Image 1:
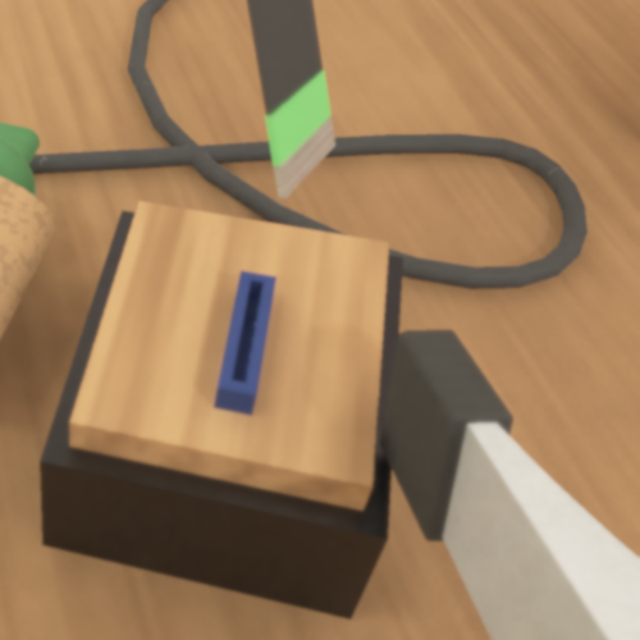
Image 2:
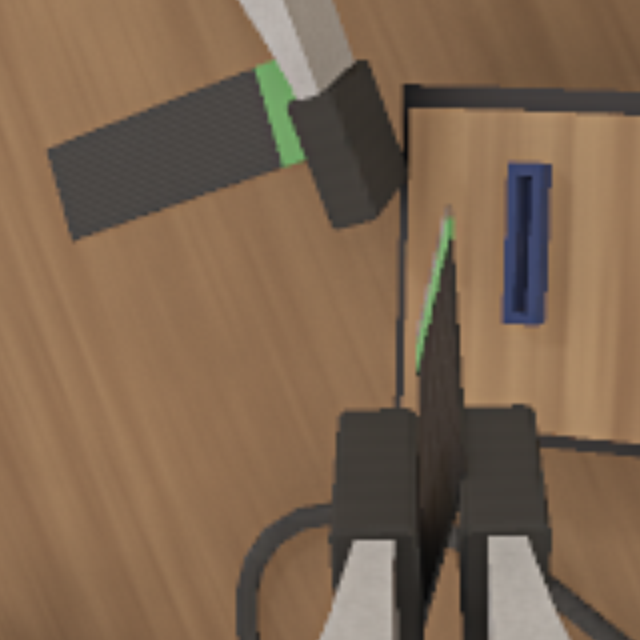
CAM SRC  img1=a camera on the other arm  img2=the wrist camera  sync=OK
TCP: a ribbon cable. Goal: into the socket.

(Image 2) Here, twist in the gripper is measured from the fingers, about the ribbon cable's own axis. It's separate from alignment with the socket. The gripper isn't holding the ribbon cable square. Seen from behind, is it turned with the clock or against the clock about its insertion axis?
It's turned with the clock.
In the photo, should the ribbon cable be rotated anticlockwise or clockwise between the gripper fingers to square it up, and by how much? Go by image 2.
It should be rotated 13° anticlockwise between the fingers.
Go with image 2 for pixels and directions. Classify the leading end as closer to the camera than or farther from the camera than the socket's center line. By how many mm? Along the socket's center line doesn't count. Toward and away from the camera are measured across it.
farther, 4 mm
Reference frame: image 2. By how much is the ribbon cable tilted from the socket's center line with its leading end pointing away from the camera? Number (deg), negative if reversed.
13
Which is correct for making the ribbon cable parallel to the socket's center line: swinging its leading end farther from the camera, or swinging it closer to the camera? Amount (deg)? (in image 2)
closer, 13°
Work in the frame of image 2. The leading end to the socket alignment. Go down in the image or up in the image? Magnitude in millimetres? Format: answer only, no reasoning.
0 mm
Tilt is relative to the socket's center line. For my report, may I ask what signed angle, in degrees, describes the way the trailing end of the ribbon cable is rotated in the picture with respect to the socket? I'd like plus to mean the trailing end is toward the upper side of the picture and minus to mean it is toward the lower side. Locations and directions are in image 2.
-25°
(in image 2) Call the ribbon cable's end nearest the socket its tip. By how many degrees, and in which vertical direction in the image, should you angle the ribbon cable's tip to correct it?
25° down
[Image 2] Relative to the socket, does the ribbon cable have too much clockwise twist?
Yes.
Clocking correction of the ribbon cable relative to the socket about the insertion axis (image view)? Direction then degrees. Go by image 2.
CCW 13 deg
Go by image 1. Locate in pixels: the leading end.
(308, 170)
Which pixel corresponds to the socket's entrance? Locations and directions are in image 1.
(248, 327)
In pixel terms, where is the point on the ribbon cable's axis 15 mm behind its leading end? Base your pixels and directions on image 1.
(289, 50)
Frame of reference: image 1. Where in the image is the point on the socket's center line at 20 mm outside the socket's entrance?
(269, 226)
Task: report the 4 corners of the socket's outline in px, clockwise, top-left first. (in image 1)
(251, 278), (263, 281), (245, 381), (232, 378)
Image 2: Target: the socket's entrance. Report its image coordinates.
(522, 244)
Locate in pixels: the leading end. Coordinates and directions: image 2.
(433, 271)
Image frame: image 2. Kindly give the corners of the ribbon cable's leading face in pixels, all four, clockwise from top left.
(446, 203), (452, 205), (421, 336), (415, 335)
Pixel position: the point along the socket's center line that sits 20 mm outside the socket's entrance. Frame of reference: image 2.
(480, 257)
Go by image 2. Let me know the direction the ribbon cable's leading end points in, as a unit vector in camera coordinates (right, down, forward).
[0.01, -0.50, 0.87]
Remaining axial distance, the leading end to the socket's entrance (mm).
29 mm
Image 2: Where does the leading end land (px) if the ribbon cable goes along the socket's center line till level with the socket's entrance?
(499, 251)
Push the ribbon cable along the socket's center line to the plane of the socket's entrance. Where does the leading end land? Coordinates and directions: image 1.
(273, 326)
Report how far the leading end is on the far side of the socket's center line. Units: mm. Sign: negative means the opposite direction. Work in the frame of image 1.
1
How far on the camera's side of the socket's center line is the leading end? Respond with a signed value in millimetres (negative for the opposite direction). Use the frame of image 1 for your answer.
-1
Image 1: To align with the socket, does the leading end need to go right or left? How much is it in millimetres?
left, 3 mm
